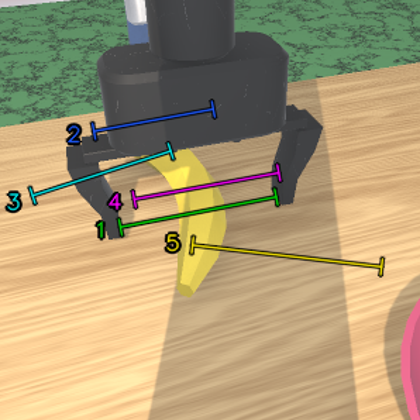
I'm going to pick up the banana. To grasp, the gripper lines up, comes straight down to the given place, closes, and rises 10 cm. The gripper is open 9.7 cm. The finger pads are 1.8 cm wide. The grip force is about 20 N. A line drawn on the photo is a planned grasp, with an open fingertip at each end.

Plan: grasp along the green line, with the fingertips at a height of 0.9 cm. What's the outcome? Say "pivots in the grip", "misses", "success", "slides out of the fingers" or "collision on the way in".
success
